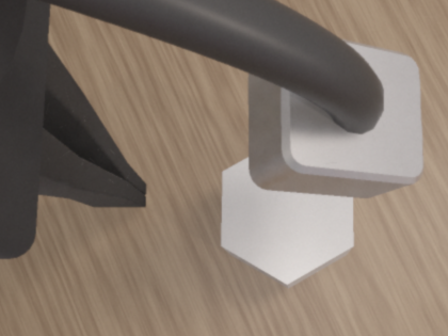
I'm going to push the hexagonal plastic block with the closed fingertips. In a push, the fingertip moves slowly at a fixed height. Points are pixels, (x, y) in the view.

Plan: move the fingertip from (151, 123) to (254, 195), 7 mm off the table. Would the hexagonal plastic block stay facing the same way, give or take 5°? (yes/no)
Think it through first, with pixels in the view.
In the view, it goes mostly right.
The center of mass is at (288, 215).
The push's line passes through the center of mass.
Pushing right, through the center of mass, slides it with almost no turn.
Answer: yes
